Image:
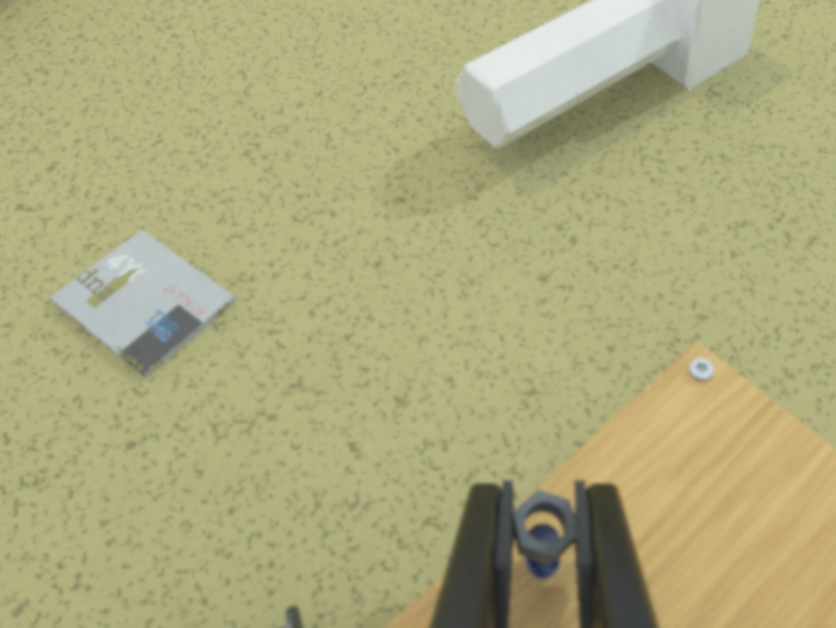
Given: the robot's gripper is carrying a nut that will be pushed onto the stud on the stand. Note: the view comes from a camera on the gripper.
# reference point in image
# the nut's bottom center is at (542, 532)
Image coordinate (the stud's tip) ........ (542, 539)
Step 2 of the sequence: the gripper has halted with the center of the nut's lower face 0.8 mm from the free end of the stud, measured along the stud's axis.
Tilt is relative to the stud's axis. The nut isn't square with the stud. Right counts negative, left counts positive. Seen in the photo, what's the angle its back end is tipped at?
-7°

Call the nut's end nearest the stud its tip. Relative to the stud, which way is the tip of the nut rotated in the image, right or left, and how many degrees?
Left, 7 degrees

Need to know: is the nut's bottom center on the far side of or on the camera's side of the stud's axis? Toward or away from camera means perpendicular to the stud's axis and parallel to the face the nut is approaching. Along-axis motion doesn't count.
far side

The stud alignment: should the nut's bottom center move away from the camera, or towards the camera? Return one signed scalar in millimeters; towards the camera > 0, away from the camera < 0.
+0.8
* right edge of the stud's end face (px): (560, 539)
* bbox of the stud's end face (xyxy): [525, 522, 560, 556]
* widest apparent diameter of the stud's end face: 35 px
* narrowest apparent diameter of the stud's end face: 34 px
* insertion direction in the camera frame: [0.00, 0.64, 0.77]
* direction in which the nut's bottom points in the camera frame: [-0.12, 0.60, 0.79]
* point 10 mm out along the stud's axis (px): (542, 515)
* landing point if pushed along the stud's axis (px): (542, 534)
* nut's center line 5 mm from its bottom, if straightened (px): (542, 520)
